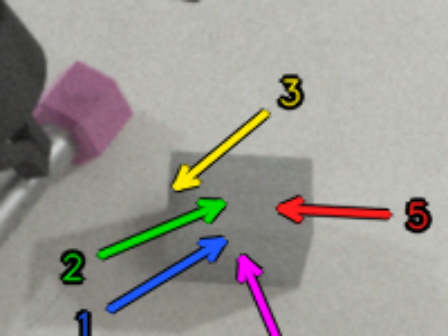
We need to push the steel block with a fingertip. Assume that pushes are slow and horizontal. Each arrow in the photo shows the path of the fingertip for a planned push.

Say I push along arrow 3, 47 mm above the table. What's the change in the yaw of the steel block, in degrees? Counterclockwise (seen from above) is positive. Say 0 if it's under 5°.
31
